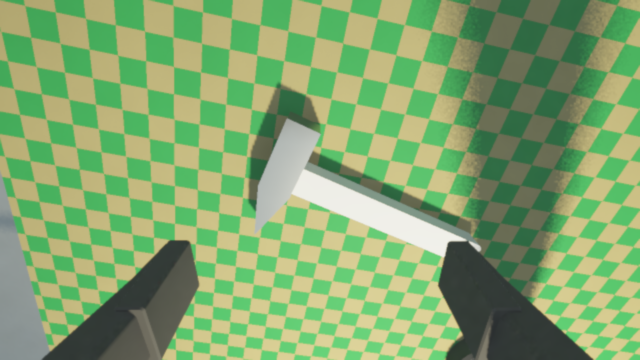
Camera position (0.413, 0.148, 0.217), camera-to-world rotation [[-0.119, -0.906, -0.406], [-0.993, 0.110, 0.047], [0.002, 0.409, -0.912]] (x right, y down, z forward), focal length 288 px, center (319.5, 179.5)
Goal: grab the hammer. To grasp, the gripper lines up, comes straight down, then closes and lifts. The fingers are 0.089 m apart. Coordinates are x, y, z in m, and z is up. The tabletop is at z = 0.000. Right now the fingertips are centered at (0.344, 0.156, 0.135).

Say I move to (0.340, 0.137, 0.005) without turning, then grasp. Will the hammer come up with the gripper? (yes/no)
no
